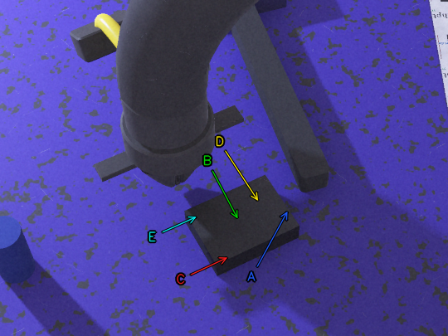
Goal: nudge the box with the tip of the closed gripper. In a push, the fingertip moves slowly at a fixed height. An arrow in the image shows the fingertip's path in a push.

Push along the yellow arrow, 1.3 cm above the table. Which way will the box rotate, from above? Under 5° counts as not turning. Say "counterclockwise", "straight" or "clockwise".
clockwise
